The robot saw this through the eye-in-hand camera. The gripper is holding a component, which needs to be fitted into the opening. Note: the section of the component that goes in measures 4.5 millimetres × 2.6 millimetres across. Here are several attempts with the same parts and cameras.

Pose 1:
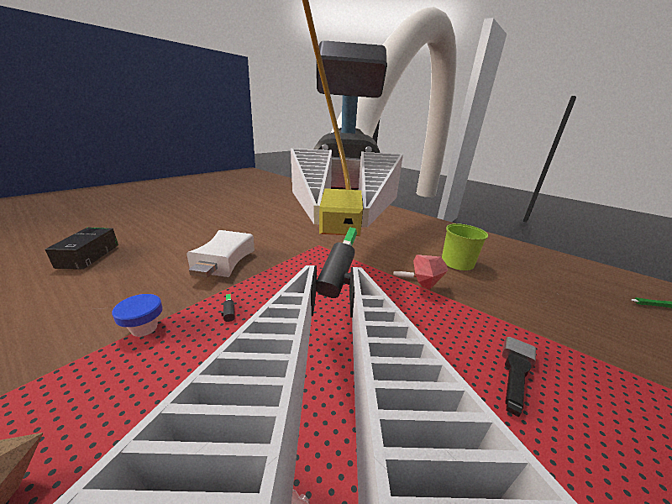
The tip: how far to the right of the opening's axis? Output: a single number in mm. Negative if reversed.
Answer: 2.2
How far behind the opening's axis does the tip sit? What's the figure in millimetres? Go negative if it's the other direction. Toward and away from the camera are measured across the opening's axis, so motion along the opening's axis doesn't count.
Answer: 0.3
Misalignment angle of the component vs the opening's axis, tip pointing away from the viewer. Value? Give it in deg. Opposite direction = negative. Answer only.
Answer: -14.1
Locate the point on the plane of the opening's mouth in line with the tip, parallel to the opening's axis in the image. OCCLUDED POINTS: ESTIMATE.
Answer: x=352, y=221
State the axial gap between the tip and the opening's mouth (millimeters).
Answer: 9.0

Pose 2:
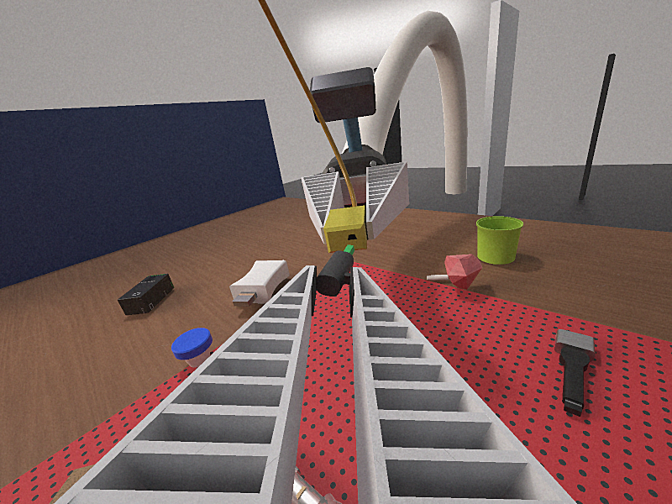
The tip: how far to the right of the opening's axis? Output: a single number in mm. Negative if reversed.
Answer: 0.0
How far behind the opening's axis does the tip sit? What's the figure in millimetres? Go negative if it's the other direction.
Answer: 0.0
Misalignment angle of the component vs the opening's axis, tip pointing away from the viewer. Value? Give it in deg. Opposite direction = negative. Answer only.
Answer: 2.3
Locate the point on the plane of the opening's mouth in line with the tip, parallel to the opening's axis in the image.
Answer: x=352, y=237
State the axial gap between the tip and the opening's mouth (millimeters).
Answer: 11.7

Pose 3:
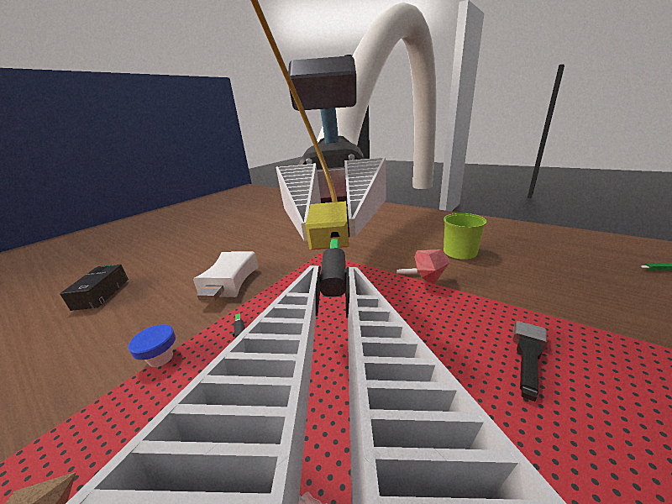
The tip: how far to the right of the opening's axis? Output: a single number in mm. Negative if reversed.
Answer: 0.0
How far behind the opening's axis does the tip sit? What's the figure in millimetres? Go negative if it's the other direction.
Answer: -0.1
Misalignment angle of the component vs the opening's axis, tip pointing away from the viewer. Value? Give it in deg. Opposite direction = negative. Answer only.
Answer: 0.0
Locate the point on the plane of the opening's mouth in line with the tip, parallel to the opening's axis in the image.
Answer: x=334, y=234
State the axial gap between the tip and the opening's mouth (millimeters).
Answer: 7.4

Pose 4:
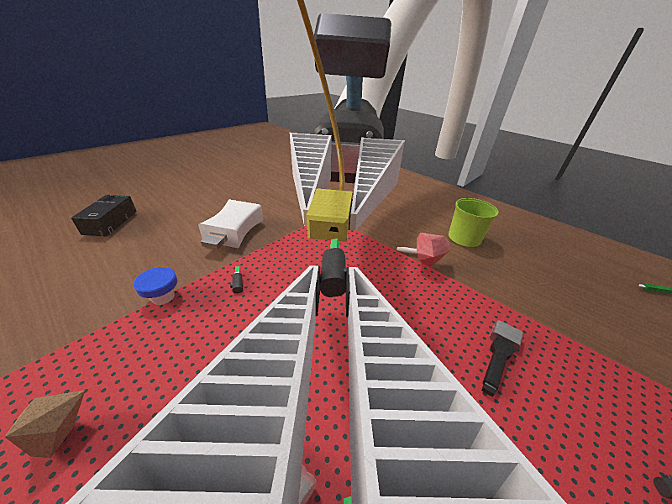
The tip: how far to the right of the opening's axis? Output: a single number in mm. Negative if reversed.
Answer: 1.6
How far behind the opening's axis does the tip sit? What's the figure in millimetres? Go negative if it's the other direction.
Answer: -0.7
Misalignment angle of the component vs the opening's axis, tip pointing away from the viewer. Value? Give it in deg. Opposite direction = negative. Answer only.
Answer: 11.0
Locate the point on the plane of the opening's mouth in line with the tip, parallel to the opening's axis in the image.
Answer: x=337, y=228
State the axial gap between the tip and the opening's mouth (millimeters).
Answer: 10.2

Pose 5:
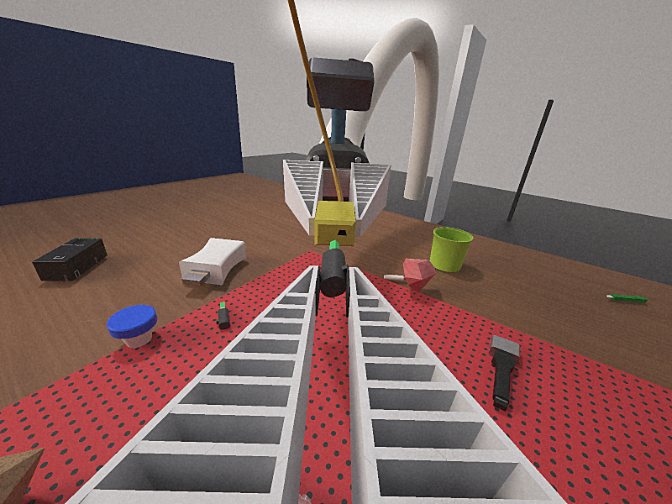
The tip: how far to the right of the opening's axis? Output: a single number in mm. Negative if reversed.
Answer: -4.1
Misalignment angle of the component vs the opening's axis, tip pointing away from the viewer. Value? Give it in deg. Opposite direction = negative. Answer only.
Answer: 1.5
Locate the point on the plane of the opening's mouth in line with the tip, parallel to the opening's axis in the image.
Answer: x=334, y=232
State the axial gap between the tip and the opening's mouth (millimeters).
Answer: 11.3

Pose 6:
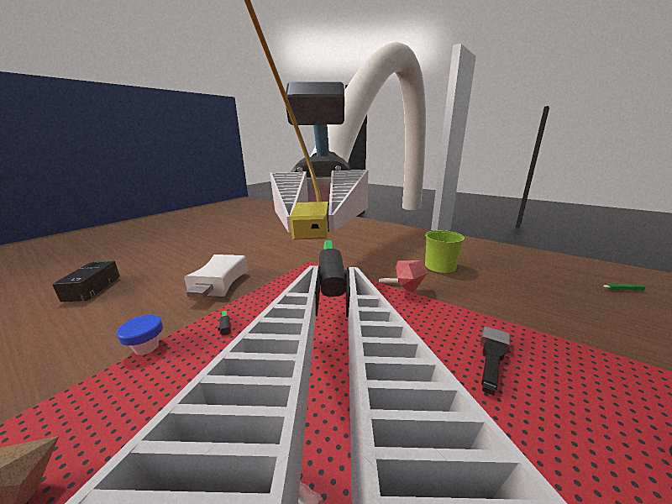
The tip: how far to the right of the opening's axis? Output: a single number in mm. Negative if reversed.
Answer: 8.4
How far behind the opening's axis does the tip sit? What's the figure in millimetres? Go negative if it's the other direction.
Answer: -4.5
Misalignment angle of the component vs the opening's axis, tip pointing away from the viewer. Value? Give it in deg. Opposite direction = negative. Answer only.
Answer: -2.0
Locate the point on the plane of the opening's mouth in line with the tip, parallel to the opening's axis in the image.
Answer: x=330, y=221
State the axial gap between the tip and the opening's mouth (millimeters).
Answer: 29.6

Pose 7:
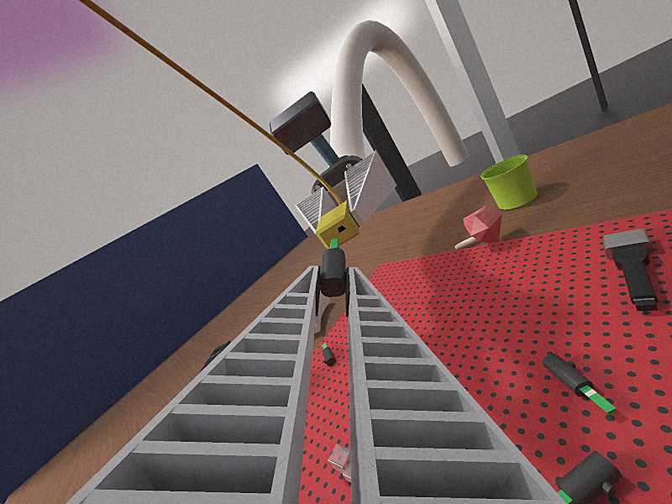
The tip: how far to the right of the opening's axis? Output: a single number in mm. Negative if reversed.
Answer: -2.4
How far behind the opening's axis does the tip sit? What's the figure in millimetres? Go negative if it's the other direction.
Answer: -2.6
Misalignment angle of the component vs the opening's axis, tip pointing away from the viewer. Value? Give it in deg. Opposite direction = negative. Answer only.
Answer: -5.0
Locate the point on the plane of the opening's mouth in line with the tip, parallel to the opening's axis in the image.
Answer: x=337, y=223
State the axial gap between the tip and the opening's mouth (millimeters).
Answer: 25.5

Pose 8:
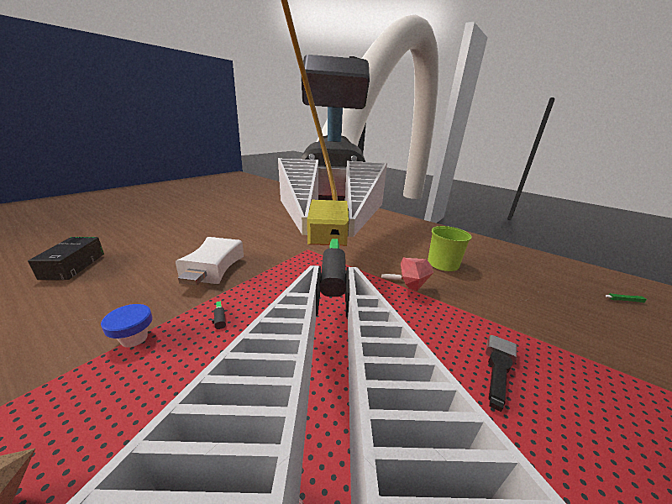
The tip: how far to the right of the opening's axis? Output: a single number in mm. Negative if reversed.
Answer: 0.0
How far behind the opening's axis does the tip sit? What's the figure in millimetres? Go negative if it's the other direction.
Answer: 0.0
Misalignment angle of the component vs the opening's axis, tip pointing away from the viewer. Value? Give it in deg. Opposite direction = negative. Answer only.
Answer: 0.0
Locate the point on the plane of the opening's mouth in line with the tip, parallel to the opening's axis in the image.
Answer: x=335, y=232
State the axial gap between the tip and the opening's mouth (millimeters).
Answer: 9.8
